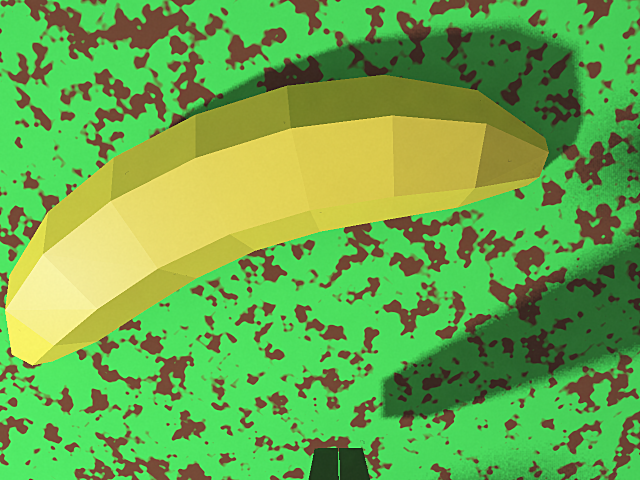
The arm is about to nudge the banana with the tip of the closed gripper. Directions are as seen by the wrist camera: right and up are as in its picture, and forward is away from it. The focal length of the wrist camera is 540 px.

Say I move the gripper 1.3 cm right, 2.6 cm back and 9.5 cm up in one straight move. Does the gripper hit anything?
Yes
